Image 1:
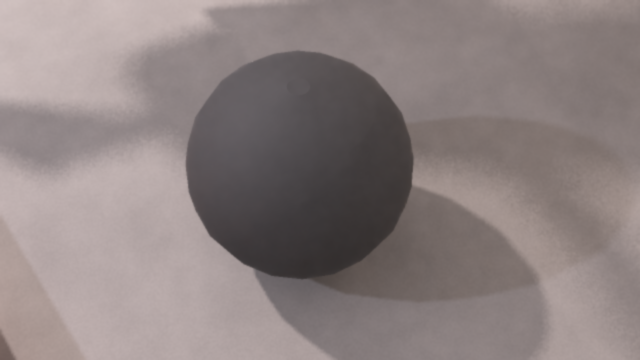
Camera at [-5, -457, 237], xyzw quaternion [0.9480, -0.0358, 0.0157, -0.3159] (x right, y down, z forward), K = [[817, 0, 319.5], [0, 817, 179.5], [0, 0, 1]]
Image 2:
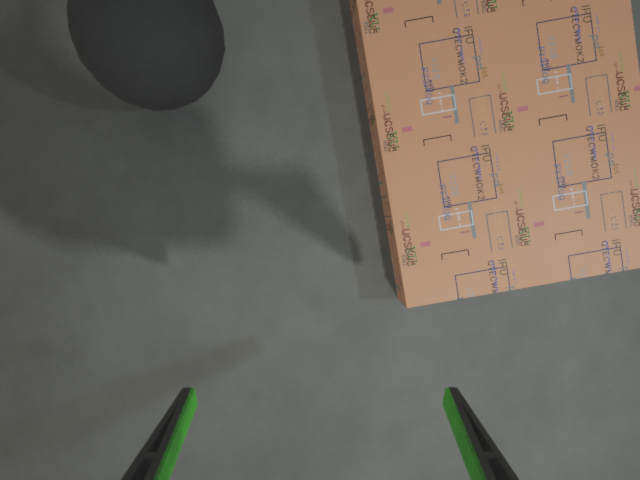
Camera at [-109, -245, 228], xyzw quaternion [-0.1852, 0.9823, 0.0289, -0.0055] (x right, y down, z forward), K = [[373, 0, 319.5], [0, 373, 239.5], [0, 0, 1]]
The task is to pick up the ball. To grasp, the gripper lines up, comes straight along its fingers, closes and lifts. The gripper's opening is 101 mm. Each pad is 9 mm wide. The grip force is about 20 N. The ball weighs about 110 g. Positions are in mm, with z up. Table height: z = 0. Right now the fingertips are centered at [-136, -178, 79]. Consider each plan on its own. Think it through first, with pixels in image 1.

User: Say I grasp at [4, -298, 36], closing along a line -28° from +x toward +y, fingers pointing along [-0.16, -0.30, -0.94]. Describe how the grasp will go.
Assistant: Open fingertips: [163, 108] and [456, 212]
Their height above the table: 36 mm
Way in: clear.
The fingers overlap it by 34 mm from their tips.
Width at the pads: 69 mm
Once gripped, the pads press on it head-on.
Weight: about 110 g
Center of mass: [300, 164]
The pads can hold that.
Answer: It's held firmly, and lifts cleanly.

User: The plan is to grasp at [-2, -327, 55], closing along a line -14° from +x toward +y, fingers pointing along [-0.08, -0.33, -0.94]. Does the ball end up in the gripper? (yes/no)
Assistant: Open fingertips: [109, 175] and [471, 225]
Their height above the table: 55 mm
Way in: clear.
The fingers overlap it by 12 mm from their tips.
They meet a corner or a slope.
That's too steep for friction to hold.
Answer: no

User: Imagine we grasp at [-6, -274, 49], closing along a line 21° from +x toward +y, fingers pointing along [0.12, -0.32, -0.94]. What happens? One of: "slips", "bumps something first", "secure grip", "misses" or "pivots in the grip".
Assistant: Open fingertips: [111, 128] and [404, 29]
Their height above the table: 49 mm
Way in: clear.
The fingers overlap it by 9 mm from their tips.
They meet a corner or a slope.
That's too steep for friction to hold.
Answer: slips

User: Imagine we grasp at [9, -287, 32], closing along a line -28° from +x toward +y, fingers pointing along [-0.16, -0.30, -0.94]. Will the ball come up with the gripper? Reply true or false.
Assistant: Open fingertips: [180, 91] and [464, 189]
Their height above the table: 32 mm
Way in: clear.
The fingers overlap it by 32 mm from their tips.
Width at the pads: 66 mm
Once gripped, the pads press on it about 20° from head-on.
Weight: about 110 g
Center of mass: [300, 164]
The pads can hold that.
Answer: true

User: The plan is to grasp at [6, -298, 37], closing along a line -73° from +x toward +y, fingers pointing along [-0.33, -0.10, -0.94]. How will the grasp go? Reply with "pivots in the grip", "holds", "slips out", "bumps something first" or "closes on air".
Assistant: Open fingertips: [258, 51] and [374, 290]
Their height above the table: 37 mm
Way in: clear.
The fingers overlap it by 33 mm from their tips.
Width at the pads: 70 mm
Once gripped, the pads press on it about 15° from head-on.
Weight: about 110 g
Center of mass: [300, 164]
The pads can hold that.
Answer: holds
